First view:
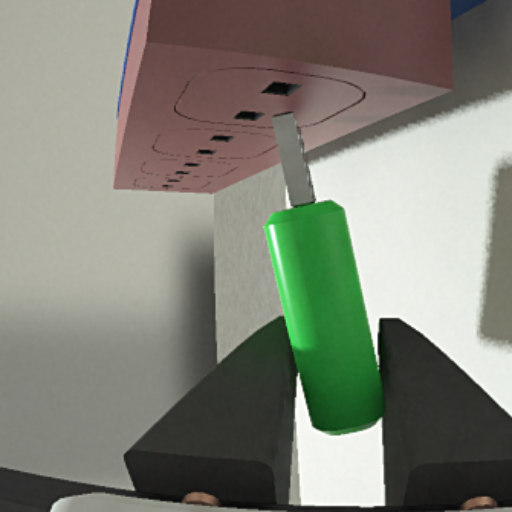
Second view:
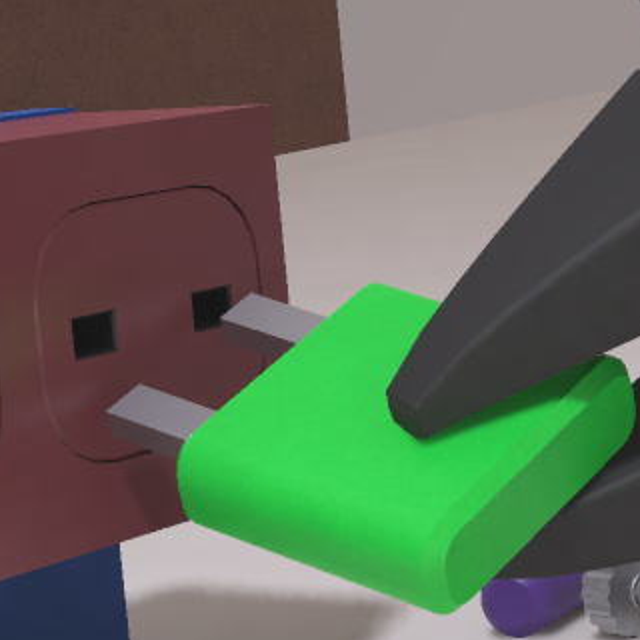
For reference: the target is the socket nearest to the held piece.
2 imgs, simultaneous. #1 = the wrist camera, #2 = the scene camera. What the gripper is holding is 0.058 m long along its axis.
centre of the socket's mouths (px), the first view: (263, 103)
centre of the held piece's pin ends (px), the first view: (287, 123)
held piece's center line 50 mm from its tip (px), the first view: (339, 358)
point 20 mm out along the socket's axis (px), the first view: (259, 202)
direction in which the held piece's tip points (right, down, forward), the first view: [-0.21, -0.97, -0.08]
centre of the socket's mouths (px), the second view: (155, 321)
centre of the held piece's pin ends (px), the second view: (180, 361)
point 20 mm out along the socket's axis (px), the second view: (272, 321)
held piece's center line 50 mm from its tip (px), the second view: (488, 467)
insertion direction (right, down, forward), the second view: [-0.87, 0.01, 0.49]
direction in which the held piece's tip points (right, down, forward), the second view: [-0.86, -0.24, 0.44]
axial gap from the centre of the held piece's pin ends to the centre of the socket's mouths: 0.4 cm
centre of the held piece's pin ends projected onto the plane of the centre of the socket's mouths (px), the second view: (160, 361)
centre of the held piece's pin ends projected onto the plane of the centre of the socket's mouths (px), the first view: (288, 106)
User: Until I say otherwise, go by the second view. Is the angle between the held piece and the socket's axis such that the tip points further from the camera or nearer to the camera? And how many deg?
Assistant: nearer, 3°
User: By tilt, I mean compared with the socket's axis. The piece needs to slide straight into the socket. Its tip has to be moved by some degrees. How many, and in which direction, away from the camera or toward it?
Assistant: 3 degrees, away from the camera.
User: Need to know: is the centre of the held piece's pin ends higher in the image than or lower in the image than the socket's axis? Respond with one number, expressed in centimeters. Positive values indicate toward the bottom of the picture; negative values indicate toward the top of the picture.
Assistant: 0.5
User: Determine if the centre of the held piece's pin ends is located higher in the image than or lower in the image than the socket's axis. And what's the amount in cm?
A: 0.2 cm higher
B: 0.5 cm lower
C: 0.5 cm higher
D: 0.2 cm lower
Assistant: B
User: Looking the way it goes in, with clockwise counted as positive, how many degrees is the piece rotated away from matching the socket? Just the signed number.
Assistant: -24
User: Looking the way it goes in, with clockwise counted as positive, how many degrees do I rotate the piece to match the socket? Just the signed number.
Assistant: +24
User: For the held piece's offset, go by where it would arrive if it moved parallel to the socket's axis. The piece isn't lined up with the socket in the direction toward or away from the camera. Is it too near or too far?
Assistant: Too far
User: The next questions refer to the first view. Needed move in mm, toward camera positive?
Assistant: 2 mm
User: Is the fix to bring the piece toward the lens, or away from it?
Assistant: Toward the lens, 2 mm.
